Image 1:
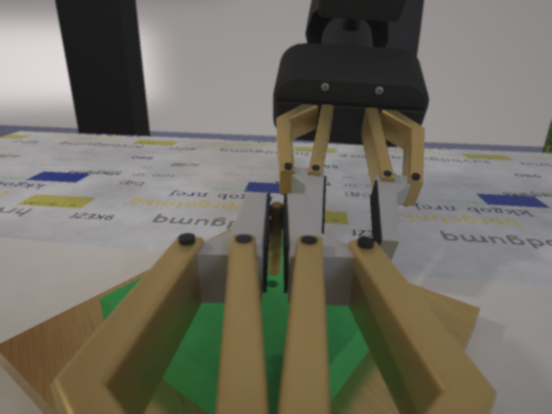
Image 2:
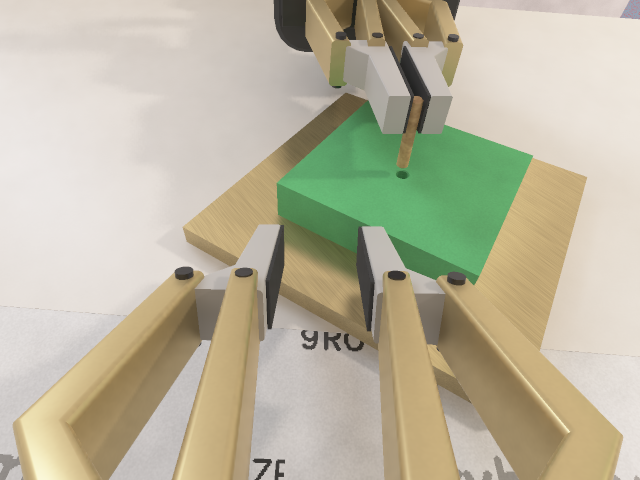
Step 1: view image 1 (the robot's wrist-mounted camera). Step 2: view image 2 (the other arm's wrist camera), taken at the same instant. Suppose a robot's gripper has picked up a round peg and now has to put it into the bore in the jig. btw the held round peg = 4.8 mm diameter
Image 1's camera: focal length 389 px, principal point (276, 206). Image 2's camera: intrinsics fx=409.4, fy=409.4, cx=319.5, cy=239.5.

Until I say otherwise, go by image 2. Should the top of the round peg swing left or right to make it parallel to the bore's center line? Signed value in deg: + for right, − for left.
1

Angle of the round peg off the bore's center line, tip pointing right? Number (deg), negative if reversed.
1

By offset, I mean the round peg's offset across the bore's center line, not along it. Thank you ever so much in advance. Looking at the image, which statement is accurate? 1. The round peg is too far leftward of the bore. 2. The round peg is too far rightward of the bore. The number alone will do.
1

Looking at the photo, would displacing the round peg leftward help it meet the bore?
No
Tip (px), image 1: (274, 273)
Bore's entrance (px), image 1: (271, 283)
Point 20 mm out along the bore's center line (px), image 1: (272, 238)
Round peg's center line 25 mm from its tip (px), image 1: (276, 215)
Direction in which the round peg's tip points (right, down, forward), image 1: [-0.03, 0.92, 0.39]
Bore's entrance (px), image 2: (402, 174)
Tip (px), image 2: (401, 165)
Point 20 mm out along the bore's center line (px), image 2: (412, 133)
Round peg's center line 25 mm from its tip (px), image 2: (414, 110)
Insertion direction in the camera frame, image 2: [-0.05, 0.67, 0.74]
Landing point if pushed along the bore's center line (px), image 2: (399, 174)
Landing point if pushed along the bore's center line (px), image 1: (274, 283)
